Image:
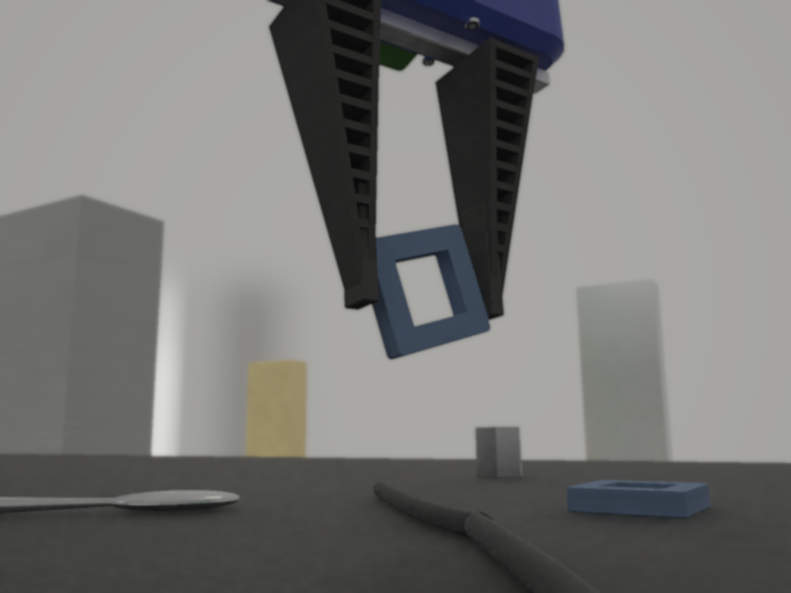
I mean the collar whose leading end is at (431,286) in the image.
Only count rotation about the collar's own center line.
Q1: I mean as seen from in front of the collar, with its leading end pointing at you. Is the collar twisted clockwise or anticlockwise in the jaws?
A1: Anticlockwise
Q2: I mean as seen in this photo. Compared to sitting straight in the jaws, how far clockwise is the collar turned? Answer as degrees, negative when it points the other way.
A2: -16
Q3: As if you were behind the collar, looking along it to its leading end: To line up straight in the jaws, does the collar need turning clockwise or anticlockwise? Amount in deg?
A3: Anticlockwise, 16°
